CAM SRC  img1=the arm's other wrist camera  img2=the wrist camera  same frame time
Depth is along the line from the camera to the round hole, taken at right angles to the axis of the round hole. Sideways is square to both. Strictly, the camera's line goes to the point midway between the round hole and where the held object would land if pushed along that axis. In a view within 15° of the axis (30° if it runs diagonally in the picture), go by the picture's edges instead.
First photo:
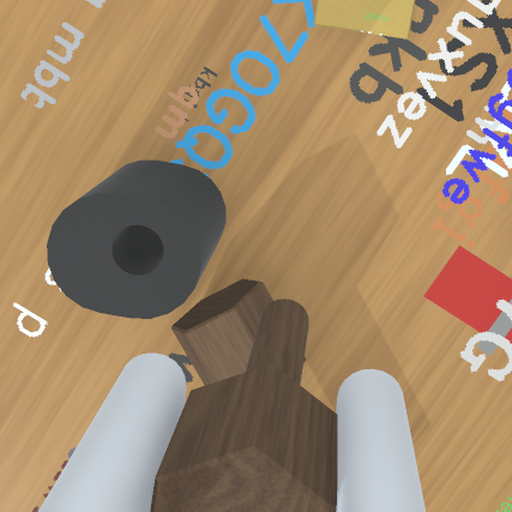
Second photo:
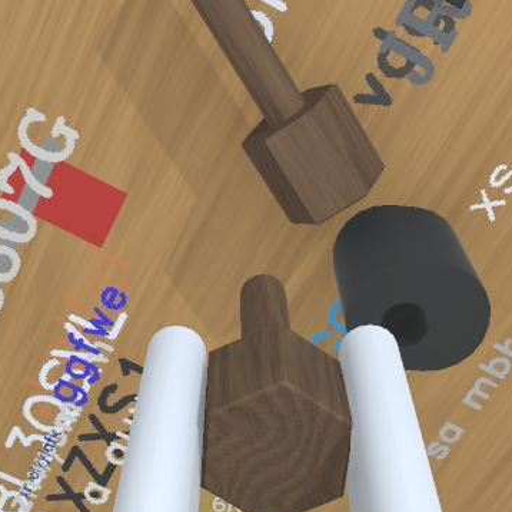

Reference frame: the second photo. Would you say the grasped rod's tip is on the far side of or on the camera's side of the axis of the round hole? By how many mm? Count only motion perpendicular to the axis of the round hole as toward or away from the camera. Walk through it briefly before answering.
The second photo: tip at [262, 295], round hole at [404, 324]
The first photo: tip at [284, 321], round hole at [137, 250]
Let g be the gap along the axis, d the offset away from the second photo's camera, and s the offset to the right in the second photo
s ≈ -26.8 mm
In the second photo it looks -14.1 mm out along the axis: 0.44 g + 0.89 d + 0.13 s = -14.1
In the first photo it looks -6.5 mm out along the axis: 0.36 g - 0.63 d + 0.69 s = -6.5
Solving: g = 6.7 mm, d = -15.2 mm
=> Camera's side, 15.2 mm
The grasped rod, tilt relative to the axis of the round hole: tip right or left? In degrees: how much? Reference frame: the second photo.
Left, 1 degree
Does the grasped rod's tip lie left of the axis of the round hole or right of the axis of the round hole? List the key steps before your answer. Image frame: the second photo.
Tip at [262, 295], round hole at [404, 324]
Gap along the axis ≈ 6.6 mm
Pushed straight in, it lands at [262, 283]
Its miss has a component of 132.2 px left
Scale that way ≈ 4.93 px/mm
Offset = 132.2 / 4.93 = 26.8 mm
=> Left
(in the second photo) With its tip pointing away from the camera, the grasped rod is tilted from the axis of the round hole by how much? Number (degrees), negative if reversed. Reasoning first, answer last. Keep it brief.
If it were straight, the grasped rod would be seen about 23° from end-on
It's seen about 21° from end-on
Its rear end leans 23 - 21 = 2° towards the camera, so its tip points away from the camera
=> 2
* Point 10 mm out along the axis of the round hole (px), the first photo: [124, 265]
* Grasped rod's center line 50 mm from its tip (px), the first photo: [251, 474]
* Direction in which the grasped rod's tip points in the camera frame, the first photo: [0.03, -0.21, 0.98]
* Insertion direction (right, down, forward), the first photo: [0.01, -0.18, 0.98]
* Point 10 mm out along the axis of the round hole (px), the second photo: [411, 346]
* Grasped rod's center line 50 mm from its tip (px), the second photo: [272, 413]
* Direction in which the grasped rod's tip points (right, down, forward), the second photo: [0.01, -0.44, 0.90]
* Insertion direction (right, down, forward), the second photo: [0.02, -0.47, 0.88]
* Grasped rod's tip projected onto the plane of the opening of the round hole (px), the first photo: [286, 309]
